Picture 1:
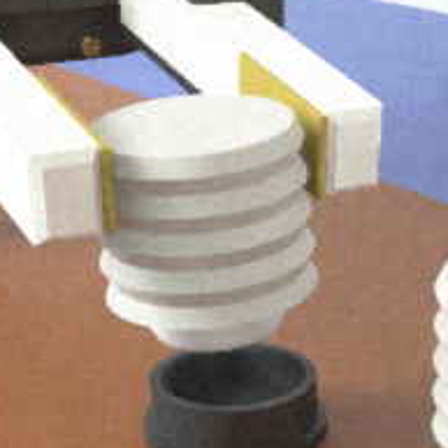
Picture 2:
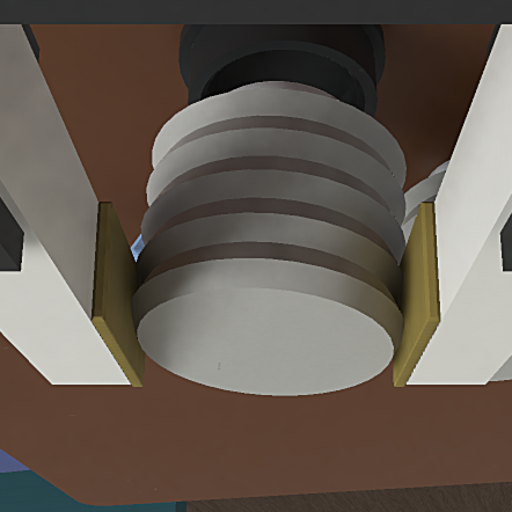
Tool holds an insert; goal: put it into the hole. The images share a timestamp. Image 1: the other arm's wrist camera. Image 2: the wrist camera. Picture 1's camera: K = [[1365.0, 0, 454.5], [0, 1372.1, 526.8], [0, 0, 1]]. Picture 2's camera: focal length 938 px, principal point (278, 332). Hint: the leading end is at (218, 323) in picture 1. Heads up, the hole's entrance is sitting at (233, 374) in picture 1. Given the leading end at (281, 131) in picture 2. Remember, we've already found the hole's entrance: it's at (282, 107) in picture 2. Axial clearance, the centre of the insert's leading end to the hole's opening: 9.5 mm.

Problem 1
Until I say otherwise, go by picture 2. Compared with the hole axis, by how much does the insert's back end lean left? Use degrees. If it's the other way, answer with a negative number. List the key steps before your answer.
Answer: Leading end at (281, 131)
30 mm back along its center line: (270, 283)
If it were straight, that would be at (283, 284)
The difference has a component of 13.7 px left
At about 6.26 px/mm, that's 13.7 / 6.26 = 2.2 mm
Its back end leans asin(2.2 / 30) = 4° that way, so its leading end points right
So: 4

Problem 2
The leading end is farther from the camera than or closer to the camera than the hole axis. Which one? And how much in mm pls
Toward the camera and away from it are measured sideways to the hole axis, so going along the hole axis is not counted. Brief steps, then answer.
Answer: Picture 2: leading end at (281, 131), hole at (282, 107)
Picture 1: leading end at (218, 323), hole at (233, 374)
Let g be the gap along the axis, d the offset away from picture 2's camera, and s the offset to the right in picture 2
s ≈ -0.2 mm
In picture 2 it looks 4.1 mm out along the axis: 0.78 g + 0.63 d = 4.1
In picture 1 it looks 10.6 mm out along the axis: 0.91 g - 0.38 d + 0.17 s = 10.6
Solving: g = 9.5 mm, d = -5.2 mm
So: Closer, 5.2 mm

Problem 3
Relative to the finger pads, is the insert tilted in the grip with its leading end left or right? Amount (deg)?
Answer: Right, 4°
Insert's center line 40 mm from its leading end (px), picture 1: (191, 130)
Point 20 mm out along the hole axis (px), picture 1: (227, 282)
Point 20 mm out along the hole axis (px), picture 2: (283, 199)
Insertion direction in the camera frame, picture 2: [-0.01, -0.90, 0.43]
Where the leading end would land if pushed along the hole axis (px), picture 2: (281, 87)
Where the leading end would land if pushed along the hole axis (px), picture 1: (221, 365)
